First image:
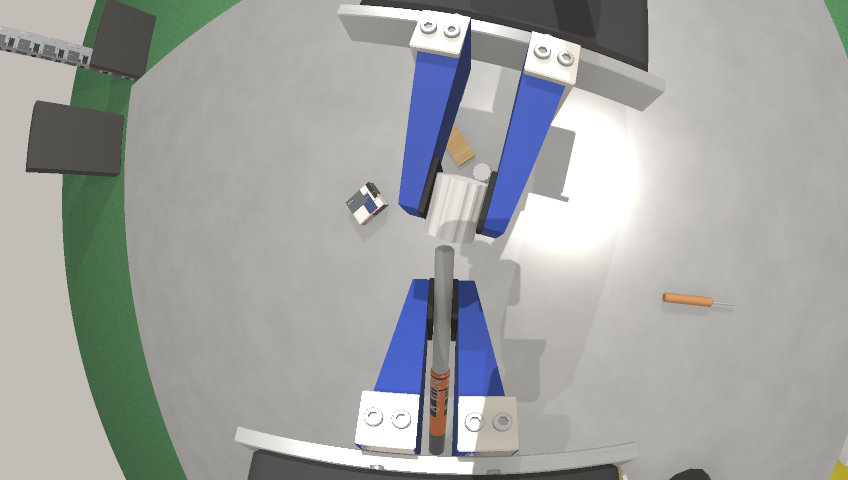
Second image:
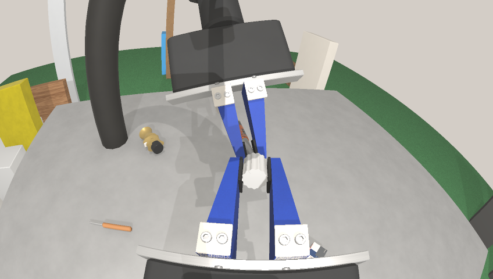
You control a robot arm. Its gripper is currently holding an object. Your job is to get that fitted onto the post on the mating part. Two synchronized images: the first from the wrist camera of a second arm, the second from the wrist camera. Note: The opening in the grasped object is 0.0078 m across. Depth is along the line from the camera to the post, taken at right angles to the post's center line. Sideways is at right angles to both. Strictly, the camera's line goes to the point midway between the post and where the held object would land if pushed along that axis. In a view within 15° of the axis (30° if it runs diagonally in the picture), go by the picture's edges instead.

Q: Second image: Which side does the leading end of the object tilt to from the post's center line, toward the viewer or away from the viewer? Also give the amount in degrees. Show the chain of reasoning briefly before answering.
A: Leading end at (255, 162)
10 mm back along its center line: (254, 170)
If it were straight, that would be at (257, 168)
The difference has a component of 0.7 px away from the viewer
At about 1.22 px/mm, that's 0.7 / 1.22 = 0.6 mm
Its tail end leans asin(0.6 / 10) = 3° that way, so its leading end points toward the viewer
Answer: Toward, 3°
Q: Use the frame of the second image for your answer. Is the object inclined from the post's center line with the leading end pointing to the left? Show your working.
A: Leading end at (255, 162)
10 mm back along its center line: (254, 170)
If it were straight, that would be at (257, 168)
The difference has a component of 3.3 px to the left
At about 1.43 px/mm, that's 3.3 / 1.43 = 2.3 mm
Its tail end leans asin(2.3 / 10) = 13° that way, so its leading end points to the right
Answer: No
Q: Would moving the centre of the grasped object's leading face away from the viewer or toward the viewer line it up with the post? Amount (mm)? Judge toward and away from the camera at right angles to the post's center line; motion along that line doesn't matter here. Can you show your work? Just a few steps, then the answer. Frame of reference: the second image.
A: The second image: leading end at (255, 162), post at (255, 167)
The first image: leading end at (448, 234), post at (444, 248)
Let g be the gap along the axis, d the offset away from the second image's camera, and s the offset to the right in the second image
s ≈ 0.9 mm
In the second image it looks -3.6 mm out along the axis: 0.5 g + 0.87 d = -3.6
In the first image it looks 4.8 mm out along the axis: 0.91 g + 0.4 d - 0.08 s = 4.8
Solving: g = 9.6 mm, d = -9.7 mm
Answer: Away, 9.7 mm
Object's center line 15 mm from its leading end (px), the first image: (459, 192)
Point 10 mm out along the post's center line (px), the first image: (445, 223)
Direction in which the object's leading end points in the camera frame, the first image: [-0.23, 0.93, 0.29]
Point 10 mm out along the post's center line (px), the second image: (258, 173)
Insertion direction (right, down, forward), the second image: [-0.15, -0.34, 0.93]
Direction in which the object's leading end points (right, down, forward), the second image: [0.05, -0.47, 0.88]
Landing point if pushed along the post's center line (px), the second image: (252, 157)
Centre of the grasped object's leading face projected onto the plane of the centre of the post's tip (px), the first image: (447, 259)
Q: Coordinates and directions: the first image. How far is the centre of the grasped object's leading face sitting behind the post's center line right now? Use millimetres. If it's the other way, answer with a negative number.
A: -9.7
